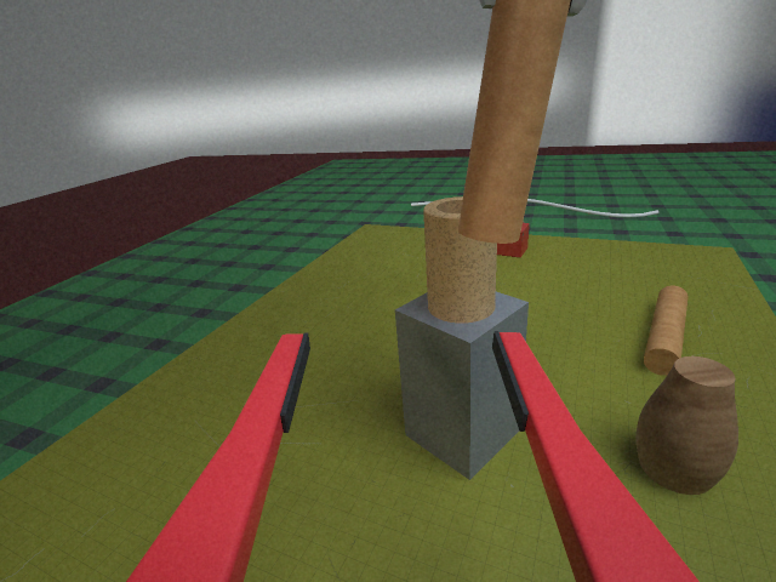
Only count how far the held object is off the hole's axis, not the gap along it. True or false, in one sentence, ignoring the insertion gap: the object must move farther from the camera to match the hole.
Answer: True, it must move farther from the camera.
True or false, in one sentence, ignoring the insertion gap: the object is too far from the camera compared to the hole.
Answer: False, it is not too far from the camera.
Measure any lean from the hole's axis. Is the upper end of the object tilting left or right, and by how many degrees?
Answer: Right, 9 degrees
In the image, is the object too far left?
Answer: No
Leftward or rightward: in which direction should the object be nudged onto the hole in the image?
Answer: Leftward
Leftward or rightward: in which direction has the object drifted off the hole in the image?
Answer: Rightward
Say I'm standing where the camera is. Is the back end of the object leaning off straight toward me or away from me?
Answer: Away
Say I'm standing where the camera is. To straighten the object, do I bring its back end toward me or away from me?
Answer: Toward
